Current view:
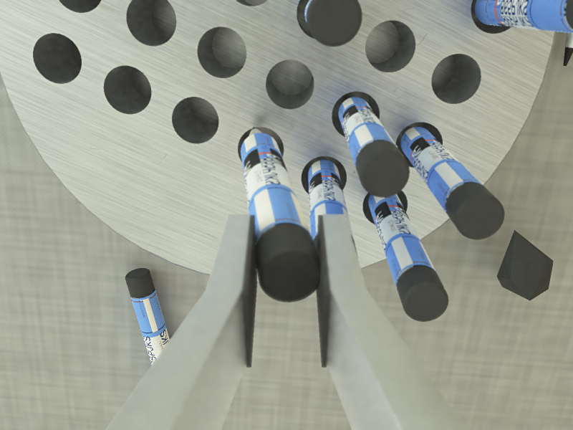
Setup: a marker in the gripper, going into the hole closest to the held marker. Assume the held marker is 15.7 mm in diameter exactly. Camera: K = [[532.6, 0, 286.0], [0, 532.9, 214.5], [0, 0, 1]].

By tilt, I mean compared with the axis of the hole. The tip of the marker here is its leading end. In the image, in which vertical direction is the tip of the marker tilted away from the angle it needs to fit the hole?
Up
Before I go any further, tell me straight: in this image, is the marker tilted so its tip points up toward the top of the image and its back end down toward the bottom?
Yes
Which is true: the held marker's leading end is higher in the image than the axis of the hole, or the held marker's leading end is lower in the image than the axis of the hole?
Higher
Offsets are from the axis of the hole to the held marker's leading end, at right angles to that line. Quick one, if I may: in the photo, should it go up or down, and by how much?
Down, 12 mm
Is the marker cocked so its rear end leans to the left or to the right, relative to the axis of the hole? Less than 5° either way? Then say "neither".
Right
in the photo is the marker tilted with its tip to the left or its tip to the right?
left
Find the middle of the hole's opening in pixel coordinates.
[260, 149]
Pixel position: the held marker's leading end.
[254, 128]
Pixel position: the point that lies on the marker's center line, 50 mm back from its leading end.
[262, 160]
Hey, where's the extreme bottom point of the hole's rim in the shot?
[261, 172]
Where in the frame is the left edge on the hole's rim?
[237, 149]
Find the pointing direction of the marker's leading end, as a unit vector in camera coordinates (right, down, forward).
[-0.12, -0.40, 0.91]
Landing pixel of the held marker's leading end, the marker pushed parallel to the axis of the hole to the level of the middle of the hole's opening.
[254, 126]
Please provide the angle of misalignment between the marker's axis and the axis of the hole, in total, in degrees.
9°
